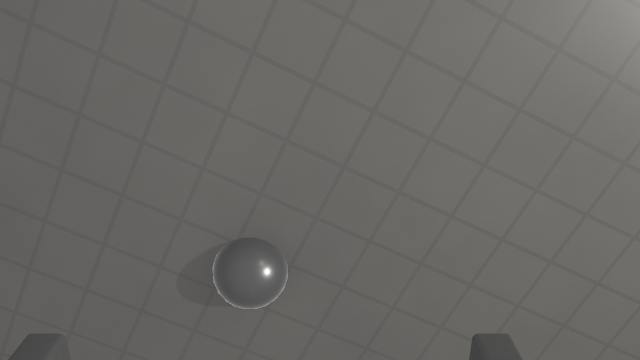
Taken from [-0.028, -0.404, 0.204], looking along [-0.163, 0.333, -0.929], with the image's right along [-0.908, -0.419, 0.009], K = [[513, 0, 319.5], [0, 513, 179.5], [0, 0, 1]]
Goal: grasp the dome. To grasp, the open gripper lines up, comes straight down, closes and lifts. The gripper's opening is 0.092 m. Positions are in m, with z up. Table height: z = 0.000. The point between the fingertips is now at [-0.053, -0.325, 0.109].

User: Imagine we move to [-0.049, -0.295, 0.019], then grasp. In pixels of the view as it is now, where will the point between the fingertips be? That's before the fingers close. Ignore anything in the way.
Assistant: [250, 256]

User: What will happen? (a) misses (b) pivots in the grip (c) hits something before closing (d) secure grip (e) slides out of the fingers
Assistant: a

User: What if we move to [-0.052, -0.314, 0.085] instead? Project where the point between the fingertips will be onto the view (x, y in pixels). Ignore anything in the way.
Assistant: [260, 326]
